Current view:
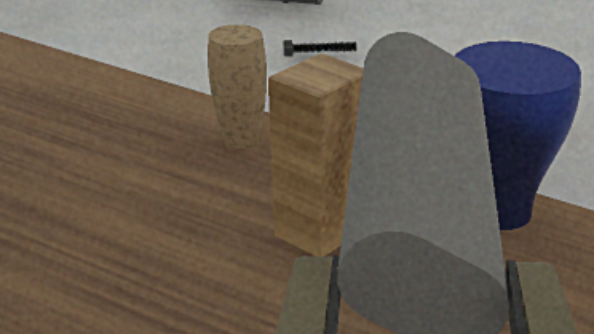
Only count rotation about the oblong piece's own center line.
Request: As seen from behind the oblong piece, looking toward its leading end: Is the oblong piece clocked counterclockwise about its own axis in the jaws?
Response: no
